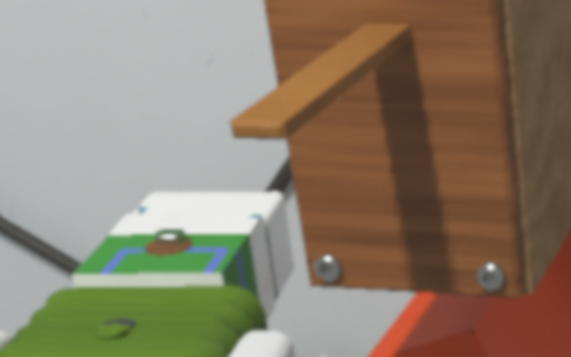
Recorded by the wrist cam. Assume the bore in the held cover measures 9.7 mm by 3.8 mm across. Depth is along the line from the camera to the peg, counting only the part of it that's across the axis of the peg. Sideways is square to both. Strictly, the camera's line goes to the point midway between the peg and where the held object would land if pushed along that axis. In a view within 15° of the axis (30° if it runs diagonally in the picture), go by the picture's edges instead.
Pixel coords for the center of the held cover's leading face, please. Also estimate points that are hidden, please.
[222, 233]
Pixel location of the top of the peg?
[256, 131]
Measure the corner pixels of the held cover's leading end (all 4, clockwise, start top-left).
[148, 192], [283, 191], [295, 272], [163, 273]
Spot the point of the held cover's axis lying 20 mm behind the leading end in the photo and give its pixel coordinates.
[174, 299]
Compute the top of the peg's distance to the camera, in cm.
21.9 cm
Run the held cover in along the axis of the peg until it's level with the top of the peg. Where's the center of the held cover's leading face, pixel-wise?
[317, 151]
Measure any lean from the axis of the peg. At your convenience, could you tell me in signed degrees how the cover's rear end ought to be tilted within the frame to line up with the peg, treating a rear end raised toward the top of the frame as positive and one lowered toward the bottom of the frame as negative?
+6°
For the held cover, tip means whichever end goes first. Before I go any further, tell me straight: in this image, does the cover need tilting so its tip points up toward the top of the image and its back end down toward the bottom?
No
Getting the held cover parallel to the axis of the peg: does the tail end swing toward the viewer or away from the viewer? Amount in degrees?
Away, 9°
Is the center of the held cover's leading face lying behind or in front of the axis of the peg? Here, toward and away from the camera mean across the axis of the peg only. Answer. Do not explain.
In front
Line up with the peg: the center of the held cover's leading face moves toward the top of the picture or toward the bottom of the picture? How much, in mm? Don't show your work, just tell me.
Up, 8.1 mm
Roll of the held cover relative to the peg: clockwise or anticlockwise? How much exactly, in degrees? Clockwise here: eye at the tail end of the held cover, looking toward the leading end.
Clockwise, 1°
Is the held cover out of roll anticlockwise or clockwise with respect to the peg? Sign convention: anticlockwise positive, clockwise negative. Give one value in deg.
-1
